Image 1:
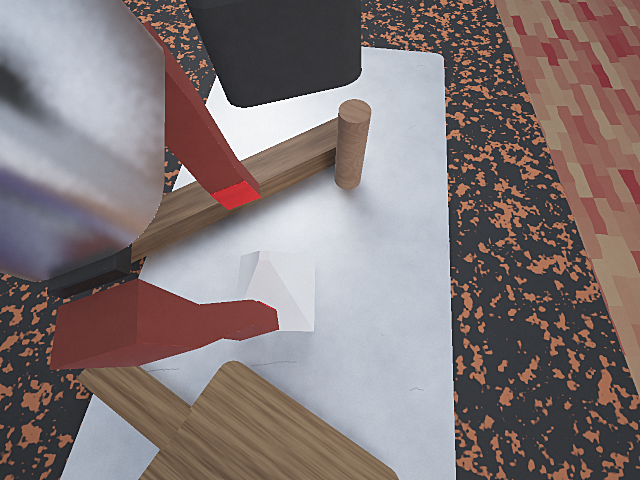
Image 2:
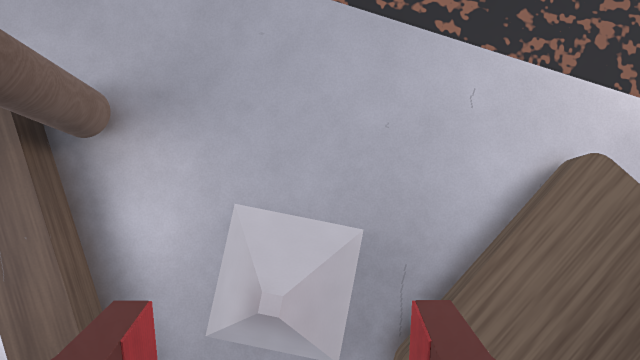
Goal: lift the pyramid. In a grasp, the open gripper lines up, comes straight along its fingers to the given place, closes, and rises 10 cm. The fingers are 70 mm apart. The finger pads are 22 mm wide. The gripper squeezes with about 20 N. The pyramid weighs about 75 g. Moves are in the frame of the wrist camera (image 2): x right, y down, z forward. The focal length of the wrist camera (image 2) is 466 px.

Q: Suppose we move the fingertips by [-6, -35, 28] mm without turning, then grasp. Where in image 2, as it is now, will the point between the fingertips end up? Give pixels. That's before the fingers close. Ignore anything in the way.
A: [270, 203]

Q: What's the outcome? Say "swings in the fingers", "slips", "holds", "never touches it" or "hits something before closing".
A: never touches it

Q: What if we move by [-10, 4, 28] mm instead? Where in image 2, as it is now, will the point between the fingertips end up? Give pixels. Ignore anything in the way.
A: [258, 320]

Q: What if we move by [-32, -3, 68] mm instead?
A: [220, 275]

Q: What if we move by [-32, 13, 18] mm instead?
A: [187, 359]

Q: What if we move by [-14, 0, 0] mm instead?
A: [230, 337]
